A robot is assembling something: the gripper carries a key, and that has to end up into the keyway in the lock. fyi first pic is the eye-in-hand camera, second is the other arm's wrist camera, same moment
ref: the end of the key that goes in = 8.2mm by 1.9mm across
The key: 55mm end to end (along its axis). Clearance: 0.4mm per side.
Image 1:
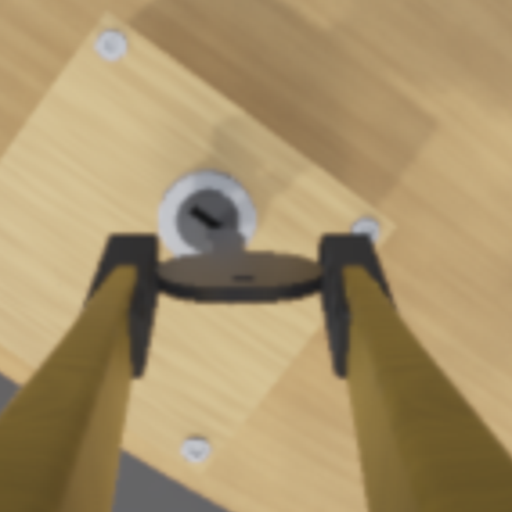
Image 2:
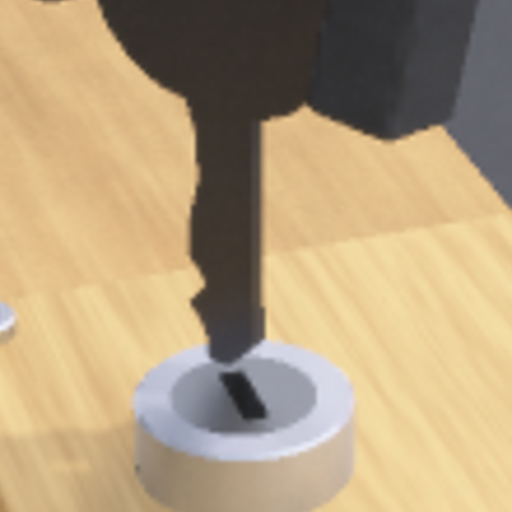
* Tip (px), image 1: (226, 232)
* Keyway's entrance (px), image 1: (207, 220)
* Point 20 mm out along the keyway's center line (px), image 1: (212, 237)
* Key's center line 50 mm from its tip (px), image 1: (243, 288)
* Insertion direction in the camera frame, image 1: [-0.08, -0.15, 0.98]
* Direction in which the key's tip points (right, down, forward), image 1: [-0.07, -0.15, 0.99]
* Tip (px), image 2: (224, 358)
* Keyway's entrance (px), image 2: (243, 395)
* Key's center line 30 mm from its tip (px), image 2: (219, 76)
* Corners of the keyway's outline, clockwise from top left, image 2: (217, 374), (243, 370), (270, 417), (244, 422)
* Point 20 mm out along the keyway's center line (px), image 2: (239, 211)
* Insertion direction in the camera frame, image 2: [0.02, 0.78, 0.63]
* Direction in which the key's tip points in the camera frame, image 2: [0.01, 0.77, 0.64]
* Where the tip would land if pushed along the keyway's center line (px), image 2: (224, 372)
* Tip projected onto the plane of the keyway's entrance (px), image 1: (225, 230)

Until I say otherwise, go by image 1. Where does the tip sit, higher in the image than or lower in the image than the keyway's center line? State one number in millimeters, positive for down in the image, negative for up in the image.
2

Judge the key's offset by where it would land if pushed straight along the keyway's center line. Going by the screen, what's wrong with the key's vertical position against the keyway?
It's low

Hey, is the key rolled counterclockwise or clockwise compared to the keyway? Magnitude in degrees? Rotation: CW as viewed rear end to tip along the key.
Counterclockwise, 37 deg

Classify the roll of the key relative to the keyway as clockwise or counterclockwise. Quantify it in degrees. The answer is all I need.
Counterclockwise, 37 deg

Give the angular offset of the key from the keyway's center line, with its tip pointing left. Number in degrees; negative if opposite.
-1

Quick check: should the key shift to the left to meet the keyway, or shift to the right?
It should shift to the left.

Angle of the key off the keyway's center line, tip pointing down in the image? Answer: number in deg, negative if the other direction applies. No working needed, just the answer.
0
